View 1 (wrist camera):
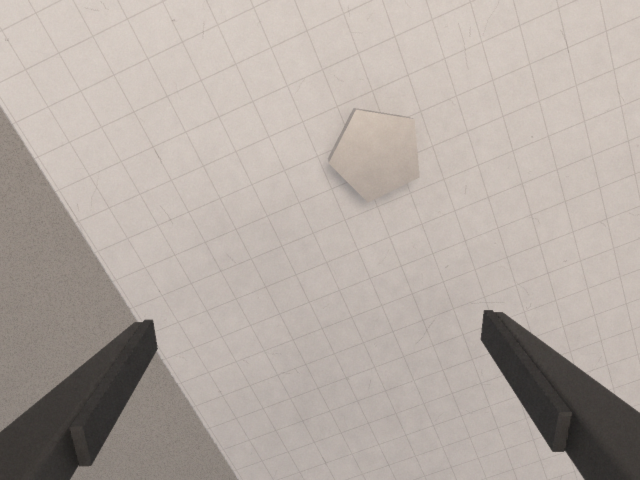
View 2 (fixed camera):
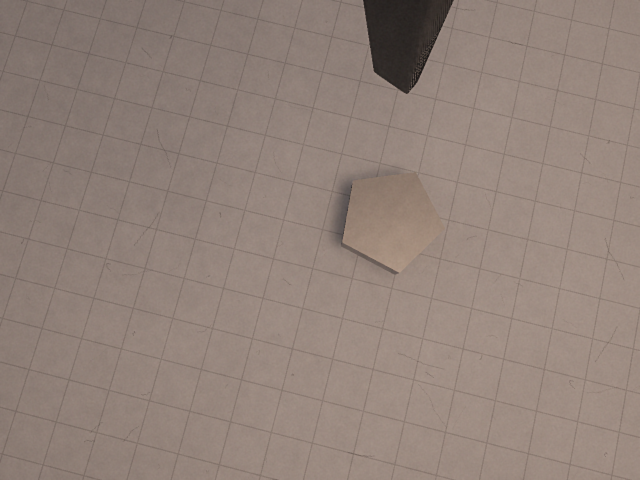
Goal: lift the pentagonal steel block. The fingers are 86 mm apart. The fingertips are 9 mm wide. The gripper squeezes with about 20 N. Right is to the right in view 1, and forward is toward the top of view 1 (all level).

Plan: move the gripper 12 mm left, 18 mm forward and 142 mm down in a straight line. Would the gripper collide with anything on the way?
No
